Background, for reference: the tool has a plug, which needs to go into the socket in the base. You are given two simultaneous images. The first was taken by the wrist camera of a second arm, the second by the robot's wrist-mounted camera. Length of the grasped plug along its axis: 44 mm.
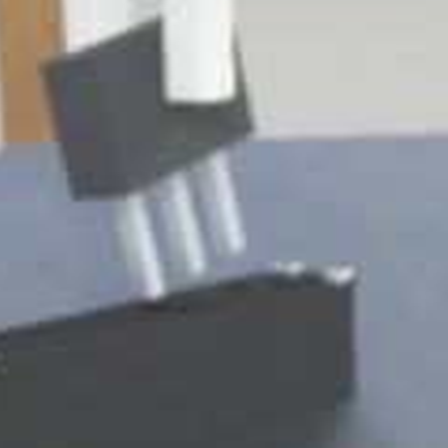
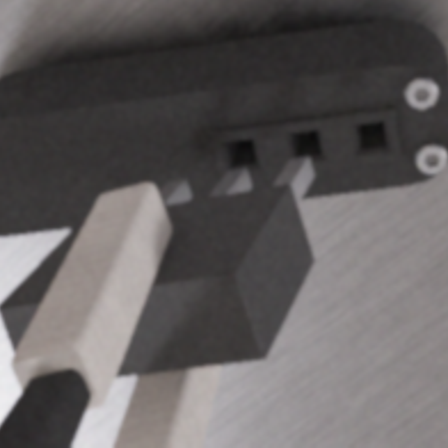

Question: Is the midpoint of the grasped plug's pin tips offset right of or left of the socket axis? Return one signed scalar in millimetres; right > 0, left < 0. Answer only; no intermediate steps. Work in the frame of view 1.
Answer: -7

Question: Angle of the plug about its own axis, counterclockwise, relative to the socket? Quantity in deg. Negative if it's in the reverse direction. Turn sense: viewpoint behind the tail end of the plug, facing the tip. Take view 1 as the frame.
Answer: +8

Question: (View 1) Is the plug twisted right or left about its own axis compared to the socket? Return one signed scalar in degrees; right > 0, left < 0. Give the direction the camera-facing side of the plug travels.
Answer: +8

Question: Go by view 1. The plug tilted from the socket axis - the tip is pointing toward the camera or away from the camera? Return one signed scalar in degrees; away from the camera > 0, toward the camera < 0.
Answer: +5

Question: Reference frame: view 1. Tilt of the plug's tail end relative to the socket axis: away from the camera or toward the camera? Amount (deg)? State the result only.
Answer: 5° toward

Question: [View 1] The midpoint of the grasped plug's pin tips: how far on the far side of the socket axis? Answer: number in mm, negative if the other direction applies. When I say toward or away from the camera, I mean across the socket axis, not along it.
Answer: -9

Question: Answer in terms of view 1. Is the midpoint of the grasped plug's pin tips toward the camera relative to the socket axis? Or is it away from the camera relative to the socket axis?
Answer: toward

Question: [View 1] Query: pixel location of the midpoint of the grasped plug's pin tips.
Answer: [191, 272]

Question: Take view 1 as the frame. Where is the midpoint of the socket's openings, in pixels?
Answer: [231, 288]

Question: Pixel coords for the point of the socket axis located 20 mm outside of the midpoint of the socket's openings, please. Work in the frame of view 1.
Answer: [228, 181]

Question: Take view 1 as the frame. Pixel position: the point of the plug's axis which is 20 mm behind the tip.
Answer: [166, 166]

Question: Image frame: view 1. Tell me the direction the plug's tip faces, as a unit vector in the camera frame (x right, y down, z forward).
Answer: [0.25, 0.91, 0.34]

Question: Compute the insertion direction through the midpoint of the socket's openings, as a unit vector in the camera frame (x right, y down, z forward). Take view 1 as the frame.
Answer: [0.07, 0.95, 0.29]

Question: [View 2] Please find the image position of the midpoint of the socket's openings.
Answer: [306, 146]

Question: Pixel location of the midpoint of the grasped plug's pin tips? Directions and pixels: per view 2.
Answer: [240, 178]

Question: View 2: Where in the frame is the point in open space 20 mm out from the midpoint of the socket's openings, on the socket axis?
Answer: [294, 206]

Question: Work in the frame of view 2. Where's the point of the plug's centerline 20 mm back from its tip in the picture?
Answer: [195, 238]

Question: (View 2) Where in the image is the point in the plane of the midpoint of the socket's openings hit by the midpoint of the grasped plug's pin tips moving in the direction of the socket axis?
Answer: [244, 164]

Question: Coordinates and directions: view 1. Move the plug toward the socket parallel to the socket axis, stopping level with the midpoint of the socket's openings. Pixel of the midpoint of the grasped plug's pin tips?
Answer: [192, 300]
